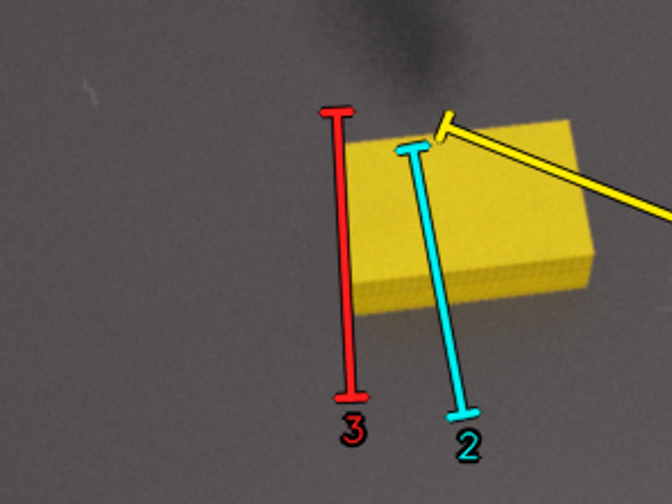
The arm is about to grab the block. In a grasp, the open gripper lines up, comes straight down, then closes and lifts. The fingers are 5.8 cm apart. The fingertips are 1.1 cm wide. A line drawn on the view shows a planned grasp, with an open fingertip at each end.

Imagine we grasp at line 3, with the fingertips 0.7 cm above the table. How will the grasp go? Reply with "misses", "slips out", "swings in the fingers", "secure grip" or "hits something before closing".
secure grip
